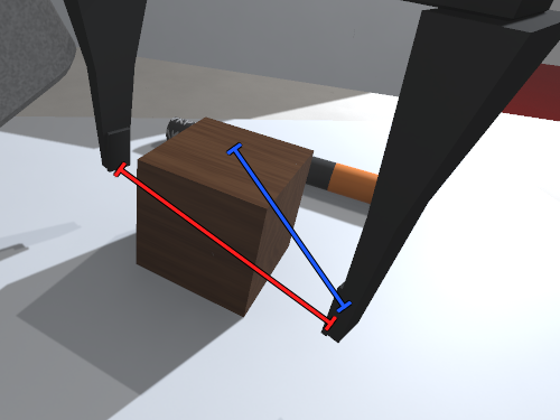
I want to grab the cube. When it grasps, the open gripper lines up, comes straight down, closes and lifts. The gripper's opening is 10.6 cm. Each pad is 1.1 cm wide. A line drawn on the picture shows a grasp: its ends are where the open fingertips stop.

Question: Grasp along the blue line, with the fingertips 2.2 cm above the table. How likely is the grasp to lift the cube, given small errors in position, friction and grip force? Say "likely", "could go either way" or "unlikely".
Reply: unlikely
